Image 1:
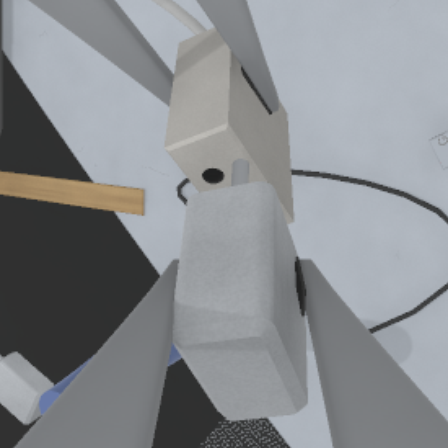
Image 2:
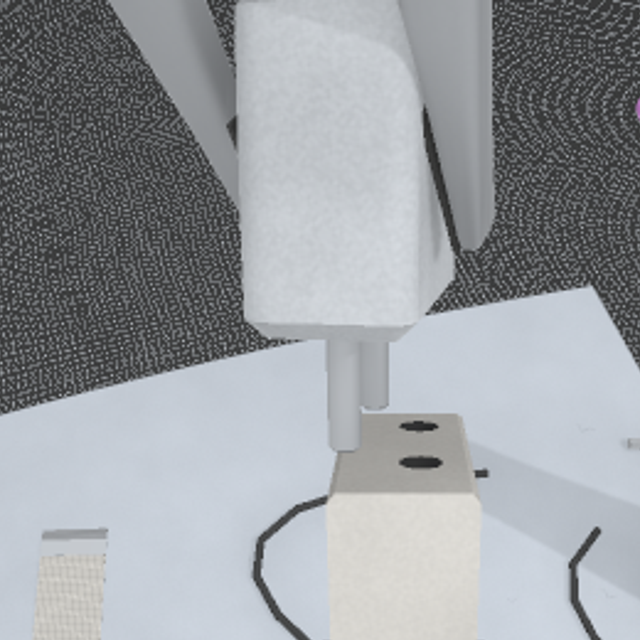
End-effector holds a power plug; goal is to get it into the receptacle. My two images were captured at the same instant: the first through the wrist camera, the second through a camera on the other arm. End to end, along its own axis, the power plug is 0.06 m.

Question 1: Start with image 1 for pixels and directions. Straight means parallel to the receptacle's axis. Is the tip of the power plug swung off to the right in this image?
Yes.
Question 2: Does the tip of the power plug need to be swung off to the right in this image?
No.
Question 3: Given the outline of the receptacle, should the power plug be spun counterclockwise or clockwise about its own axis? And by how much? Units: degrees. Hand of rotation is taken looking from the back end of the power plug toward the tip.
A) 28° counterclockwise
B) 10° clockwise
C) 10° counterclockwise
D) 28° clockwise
C
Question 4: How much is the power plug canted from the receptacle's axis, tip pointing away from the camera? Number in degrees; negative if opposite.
3
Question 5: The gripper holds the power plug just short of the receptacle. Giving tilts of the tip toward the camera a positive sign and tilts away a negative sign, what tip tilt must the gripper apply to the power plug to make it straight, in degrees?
+3°
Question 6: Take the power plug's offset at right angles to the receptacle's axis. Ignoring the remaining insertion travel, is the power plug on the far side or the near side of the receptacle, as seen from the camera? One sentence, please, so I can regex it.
It is on the near side.
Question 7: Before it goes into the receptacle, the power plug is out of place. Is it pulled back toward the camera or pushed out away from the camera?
Pulled back
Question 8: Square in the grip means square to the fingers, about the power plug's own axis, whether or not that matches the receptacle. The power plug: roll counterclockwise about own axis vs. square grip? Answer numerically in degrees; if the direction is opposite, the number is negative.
16
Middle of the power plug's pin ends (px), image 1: (250, 189)
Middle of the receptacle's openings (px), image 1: (229, 197)
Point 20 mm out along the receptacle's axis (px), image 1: (227, 253)
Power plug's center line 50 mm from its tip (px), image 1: (244, 345)
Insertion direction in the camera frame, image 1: [0.01, -0.75, 0.66]
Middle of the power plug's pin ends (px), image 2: (360, 426)
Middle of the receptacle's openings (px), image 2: (419, 443)
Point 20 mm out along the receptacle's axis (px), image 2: (420, 306)
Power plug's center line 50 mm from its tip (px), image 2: (357, 64)
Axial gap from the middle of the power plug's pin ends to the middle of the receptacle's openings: 3.4 mm
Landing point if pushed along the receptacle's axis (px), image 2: (361, 449)
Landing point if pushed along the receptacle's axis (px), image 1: (250, 180)
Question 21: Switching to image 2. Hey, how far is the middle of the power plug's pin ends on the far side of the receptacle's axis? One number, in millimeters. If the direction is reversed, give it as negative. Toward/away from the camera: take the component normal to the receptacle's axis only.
-3.2
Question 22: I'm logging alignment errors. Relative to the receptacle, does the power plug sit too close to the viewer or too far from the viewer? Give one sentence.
It sits too close to the viewer.
